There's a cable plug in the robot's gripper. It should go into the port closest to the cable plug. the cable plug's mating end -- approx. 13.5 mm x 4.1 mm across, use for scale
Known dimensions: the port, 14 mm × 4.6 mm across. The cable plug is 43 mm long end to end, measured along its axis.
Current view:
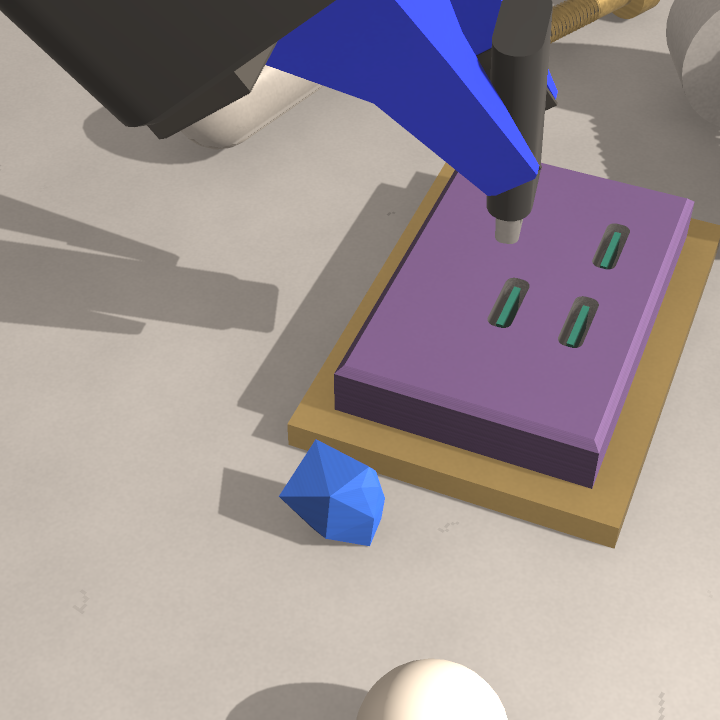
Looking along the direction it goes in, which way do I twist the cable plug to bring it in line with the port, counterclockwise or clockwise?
Twist it 9° clockwise.
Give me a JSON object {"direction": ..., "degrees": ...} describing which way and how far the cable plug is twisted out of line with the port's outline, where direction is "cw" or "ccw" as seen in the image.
{"direction": "ccw", "degrees": 9}
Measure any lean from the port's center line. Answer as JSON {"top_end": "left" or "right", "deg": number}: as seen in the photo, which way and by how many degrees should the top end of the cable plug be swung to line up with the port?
{"top_end": "right", "deg": 2}
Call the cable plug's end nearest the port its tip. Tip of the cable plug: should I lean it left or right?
Left.
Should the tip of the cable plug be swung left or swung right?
It should be swung left.
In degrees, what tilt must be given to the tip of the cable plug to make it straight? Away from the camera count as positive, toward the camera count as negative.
-9°
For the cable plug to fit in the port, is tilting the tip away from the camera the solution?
No
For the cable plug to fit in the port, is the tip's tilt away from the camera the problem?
Yes
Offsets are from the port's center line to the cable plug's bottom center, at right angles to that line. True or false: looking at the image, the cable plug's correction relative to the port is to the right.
True
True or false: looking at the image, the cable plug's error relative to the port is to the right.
False
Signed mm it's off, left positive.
1 mm
